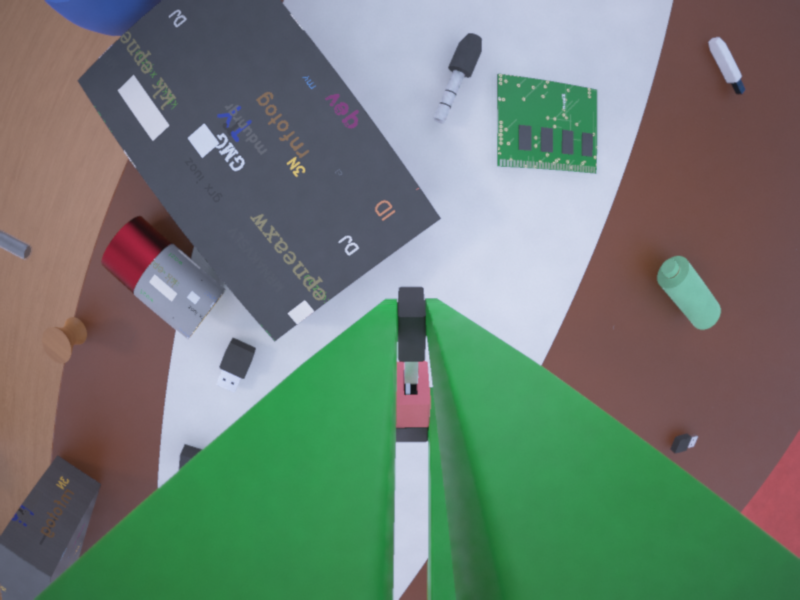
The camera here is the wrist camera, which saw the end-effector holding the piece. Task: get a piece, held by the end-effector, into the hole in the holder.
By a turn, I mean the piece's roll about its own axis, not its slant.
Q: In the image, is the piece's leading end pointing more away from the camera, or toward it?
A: away
